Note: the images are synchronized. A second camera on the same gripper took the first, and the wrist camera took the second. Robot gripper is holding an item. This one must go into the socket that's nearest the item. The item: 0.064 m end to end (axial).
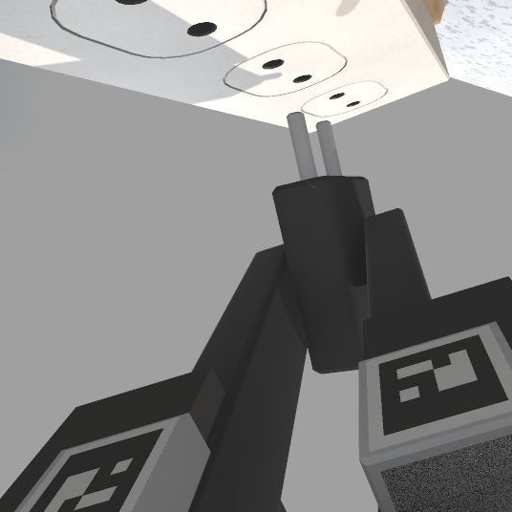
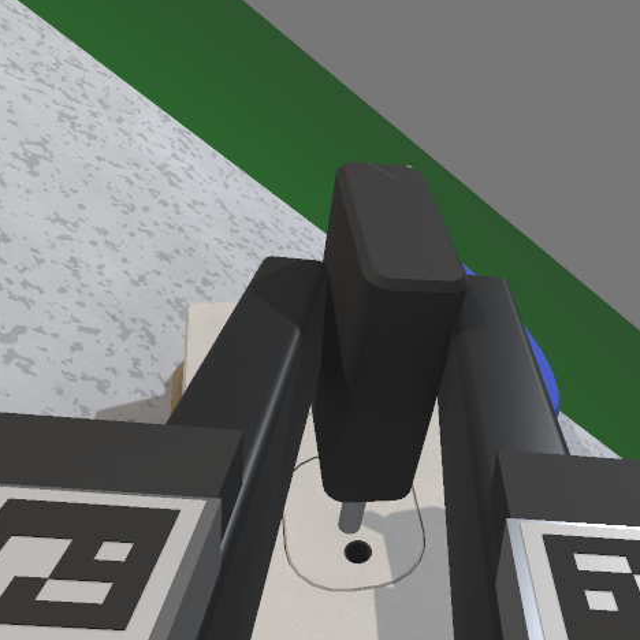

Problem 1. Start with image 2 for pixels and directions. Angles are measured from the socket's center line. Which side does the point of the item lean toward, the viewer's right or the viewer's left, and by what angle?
The viewer's left, 6°
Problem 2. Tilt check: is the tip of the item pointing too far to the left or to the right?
left
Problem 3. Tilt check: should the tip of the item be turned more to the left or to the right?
right
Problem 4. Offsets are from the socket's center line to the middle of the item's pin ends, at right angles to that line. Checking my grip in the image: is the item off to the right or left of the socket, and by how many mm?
Left, 2 mm
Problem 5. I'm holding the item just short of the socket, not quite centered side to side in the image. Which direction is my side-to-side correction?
Rightward.
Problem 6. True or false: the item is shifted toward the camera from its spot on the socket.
True
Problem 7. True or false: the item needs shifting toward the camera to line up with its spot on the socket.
False
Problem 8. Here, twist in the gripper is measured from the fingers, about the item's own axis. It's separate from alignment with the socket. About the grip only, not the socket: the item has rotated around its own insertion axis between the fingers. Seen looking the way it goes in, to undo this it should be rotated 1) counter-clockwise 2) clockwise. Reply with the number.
2
